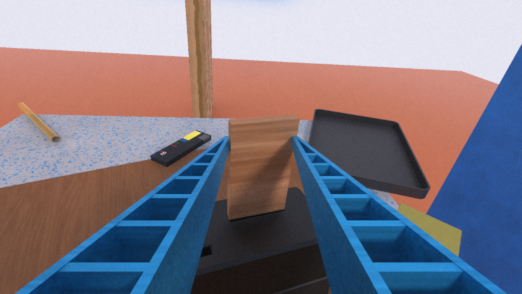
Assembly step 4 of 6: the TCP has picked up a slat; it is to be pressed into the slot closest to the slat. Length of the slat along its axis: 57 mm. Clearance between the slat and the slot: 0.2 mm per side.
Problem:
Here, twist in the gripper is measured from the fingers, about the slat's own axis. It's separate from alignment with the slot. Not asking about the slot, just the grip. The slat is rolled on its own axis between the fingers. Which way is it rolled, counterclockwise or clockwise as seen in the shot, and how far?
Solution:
Counterclockwise, 18.7°
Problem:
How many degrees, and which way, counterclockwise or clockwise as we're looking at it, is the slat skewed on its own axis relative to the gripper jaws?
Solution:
18.7 degrees counterclockwise
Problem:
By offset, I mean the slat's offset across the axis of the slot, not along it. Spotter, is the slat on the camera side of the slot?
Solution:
Yes
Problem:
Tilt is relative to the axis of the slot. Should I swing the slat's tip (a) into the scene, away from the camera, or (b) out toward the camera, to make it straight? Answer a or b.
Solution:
b
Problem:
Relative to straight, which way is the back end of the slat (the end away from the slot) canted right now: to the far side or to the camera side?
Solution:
Camera side
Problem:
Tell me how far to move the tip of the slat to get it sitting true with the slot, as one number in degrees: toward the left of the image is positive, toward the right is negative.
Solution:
-2.2°
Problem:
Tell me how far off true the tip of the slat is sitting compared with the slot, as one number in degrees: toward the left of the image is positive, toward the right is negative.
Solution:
2.2°
